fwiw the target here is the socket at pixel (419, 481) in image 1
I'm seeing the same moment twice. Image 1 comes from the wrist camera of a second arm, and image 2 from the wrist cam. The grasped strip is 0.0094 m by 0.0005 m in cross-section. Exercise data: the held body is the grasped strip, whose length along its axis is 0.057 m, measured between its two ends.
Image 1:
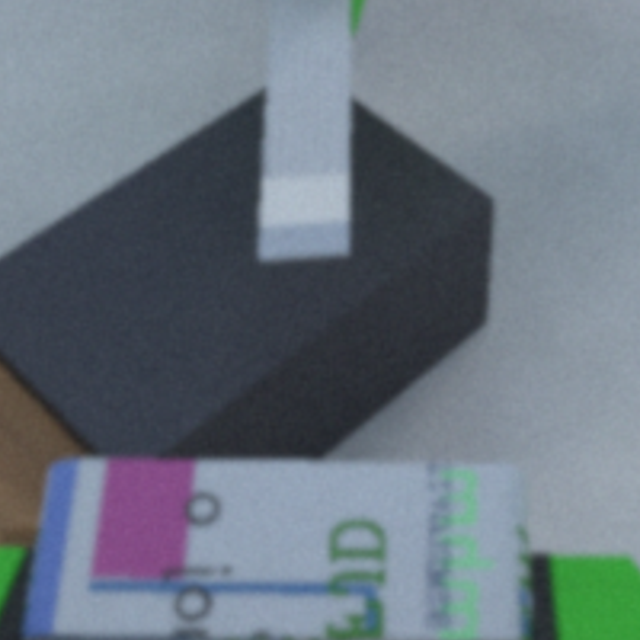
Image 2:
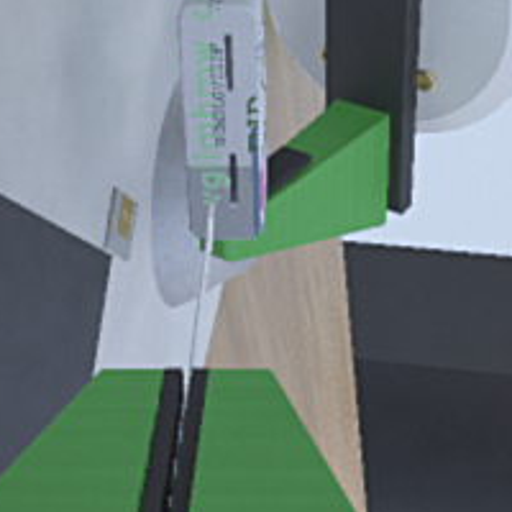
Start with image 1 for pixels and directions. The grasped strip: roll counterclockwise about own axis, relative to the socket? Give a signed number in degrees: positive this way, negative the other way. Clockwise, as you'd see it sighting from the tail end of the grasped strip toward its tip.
-6
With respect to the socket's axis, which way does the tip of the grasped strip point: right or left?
Right
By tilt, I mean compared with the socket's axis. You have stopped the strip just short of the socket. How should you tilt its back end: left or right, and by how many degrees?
Right, 2°
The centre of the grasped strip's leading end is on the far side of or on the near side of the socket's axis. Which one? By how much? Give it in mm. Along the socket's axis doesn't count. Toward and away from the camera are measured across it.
2.1 mm to the far side
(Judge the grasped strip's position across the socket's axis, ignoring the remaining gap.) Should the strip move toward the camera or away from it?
toward
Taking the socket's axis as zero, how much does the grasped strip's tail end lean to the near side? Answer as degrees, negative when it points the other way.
0
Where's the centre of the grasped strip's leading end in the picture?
(303, 257)
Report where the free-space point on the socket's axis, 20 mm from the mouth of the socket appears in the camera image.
(422, 294)
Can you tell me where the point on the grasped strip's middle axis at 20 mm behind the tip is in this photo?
(308, 103)
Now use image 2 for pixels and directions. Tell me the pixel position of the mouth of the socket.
(228, 63)
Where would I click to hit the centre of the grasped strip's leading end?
(212, 214)
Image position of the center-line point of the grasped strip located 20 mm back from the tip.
(200, 302)
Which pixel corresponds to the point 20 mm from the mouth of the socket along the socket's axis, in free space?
(219, 123)
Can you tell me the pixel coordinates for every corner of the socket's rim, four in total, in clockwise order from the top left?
(224, 35), (231, 35), (233, 91), (226, 91)
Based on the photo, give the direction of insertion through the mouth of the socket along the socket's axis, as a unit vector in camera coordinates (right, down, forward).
[0.03, -0.46, 0.89]
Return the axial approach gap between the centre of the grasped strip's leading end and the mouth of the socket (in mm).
24.9
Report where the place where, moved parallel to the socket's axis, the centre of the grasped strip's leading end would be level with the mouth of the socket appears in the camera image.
(223, 131)
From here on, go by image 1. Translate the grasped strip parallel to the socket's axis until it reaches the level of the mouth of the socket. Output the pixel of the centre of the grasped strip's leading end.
(288, 484)
